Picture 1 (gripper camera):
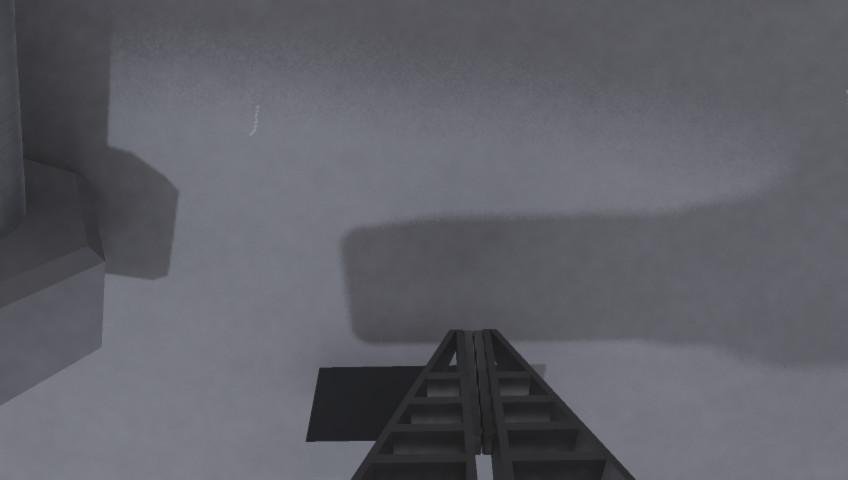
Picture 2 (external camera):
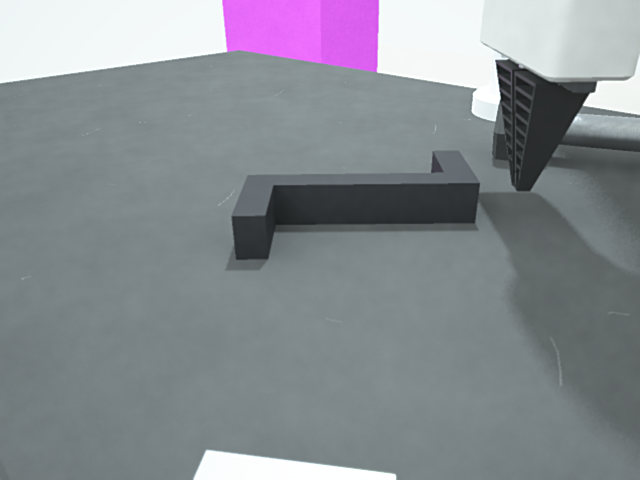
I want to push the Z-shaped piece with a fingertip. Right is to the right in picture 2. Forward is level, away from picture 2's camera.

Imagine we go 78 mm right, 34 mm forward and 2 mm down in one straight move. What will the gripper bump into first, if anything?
Nothing
